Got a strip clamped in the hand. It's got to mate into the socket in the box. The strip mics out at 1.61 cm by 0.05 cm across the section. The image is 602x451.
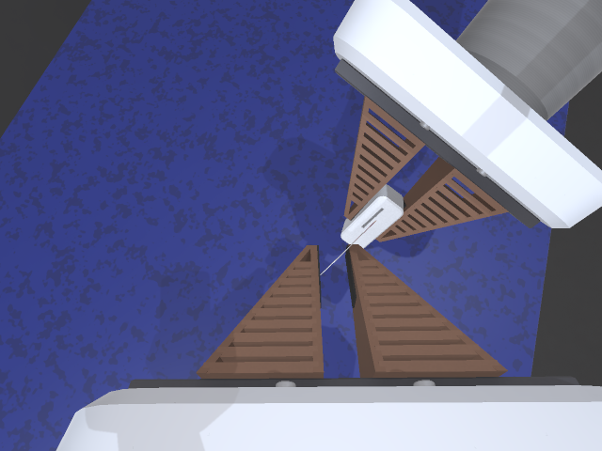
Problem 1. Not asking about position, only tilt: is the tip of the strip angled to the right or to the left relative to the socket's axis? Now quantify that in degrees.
Right, 16°
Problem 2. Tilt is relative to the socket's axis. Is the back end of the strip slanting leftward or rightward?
It slants leftward.
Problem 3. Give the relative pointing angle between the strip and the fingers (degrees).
38°
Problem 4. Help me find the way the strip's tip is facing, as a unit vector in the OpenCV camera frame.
[0.54, -0.36, 0.76]
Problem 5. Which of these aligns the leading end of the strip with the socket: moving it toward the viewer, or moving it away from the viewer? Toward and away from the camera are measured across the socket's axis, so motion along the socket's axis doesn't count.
Toward
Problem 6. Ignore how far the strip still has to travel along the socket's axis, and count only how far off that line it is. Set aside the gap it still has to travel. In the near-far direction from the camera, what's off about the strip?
It's too far from the camera.
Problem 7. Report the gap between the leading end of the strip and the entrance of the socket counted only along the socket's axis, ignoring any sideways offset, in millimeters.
7.5 mm
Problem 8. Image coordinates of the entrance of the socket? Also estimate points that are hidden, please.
(372, 218)
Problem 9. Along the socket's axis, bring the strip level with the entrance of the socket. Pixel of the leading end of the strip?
(368, 222)
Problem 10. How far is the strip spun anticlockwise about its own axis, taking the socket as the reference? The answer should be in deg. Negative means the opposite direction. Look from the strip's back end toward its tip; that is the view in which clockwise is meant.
2
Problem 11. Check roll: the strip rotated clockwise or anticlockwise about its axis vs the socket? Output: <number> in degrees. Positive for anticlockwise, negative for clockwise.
2
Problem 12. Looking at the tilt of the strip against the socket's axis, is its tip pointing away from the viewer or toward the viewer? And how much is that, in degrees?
Away, 10°
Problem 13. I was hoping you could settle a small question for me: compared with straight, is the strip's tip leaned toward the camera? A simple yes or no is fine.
No
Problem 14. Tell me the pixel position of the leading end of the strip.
(366, 229)
